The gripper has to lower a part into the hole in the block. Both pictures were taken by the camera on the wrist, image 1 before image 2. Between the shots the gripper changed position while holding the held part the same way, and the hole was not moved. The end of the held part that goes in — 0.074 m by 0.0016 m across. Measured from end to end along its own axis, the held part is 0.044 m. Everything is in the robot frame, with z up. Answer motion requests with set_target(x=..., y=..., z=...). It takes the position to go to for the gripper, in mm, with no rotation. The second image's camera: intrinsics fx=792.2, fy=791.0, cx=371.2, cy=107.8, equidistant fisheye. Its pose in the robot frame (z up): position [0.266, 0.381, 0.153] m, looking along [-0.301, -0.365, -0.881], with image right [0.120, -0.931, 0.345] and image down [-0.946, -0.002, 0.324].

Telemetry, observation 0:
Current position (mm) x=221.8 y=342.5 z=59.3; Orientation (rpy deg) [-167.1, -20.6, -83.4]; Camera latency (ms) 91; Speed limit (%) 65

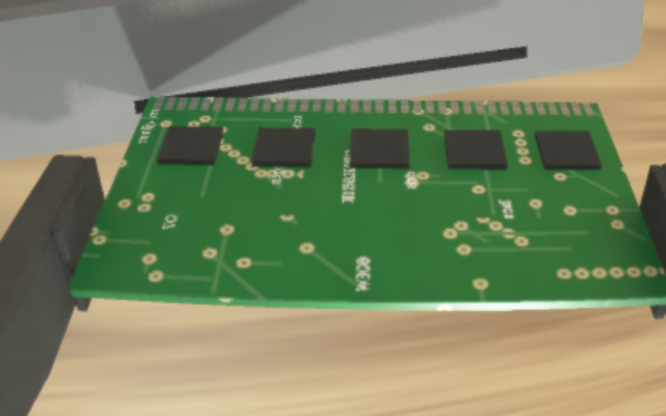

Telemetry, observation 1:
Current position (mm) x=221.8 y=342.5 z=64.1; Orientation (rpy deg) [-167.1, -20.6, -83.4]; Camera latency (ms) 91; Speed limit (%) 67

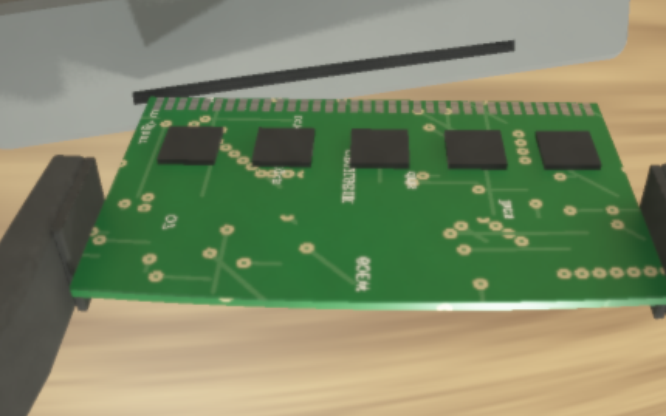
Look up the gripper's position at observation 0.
x=221.8 y=342.5 z=59.3
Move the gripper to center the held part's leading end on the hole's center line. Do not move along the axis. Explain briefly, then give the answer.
Now at x=221.8 y=342.5 z=64.1
Move by x=0.1 y=0.0 z=0.0
x: 221.8 + 0.1 = 221.9
y: 342.5 + 0.0 = 342.5
z: 64.1 + 0.0 = 64.1
Answer: set_target(x=221.9, y=342.5, z=64.1)
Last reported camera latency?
91 ms
